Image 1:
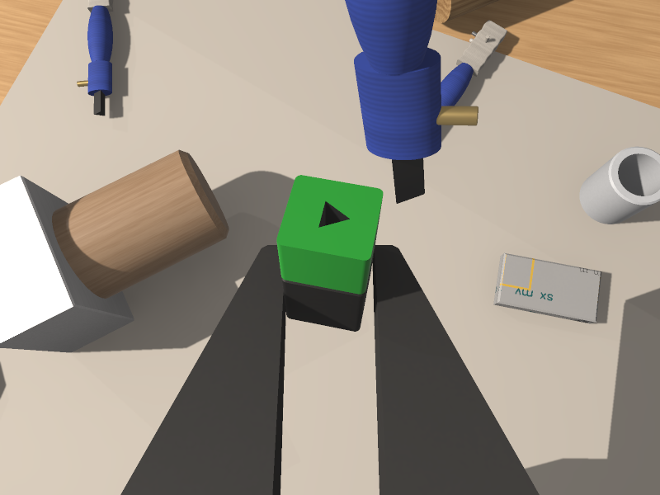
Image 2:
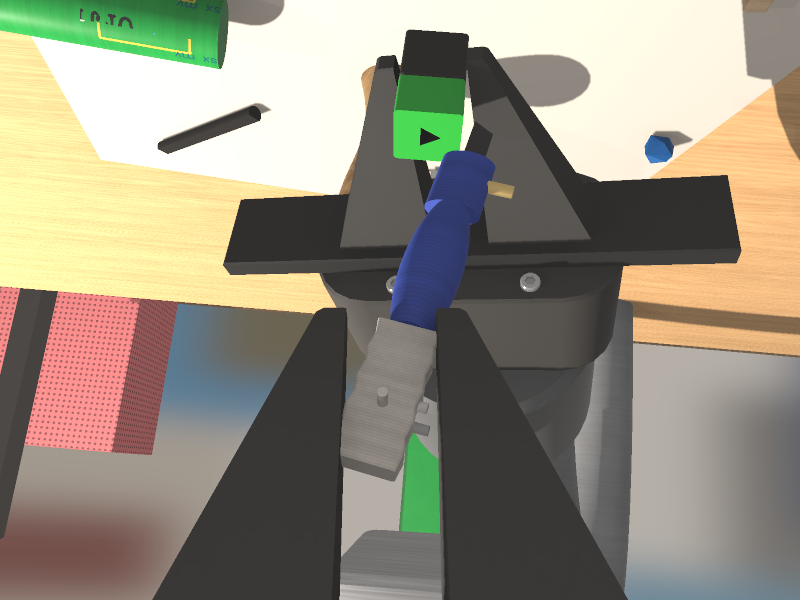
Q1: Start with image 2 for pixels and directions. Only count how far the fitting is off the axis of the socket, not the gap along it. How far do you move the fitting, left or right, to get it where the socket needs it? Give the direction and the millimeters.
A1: 9.4 mm left
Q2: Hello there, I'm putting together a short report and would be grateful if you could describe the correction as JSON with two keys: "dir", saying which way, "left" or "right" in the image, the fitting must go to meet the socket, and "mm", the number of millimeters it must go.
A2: {"dir": "left", "mm": 9.4}
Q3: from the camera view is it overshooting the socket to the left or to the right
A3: to the right
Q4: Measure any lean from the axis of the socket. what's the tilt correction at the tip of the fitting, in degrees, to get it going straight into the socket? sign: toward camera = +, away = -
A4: +4°
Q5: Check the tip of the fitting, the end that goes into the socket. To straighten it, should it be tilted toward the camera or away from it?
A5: Toward the camera
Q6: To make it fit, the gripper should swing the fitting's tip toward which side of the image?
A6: Left
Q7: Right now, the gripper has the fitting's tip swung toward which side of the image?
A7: Right
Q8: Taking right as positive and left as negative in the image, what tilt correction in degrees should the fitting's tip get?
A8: -11°
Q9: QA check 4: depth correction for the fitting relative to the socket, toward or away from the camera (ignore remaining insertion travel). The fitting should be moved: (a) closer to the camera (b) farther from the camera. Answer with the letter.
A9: b
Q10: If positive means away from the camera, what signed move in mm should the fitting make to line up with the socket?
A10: +4.1 mm
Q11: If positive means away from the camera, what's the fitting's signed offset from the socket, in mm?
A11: -4.1 mm
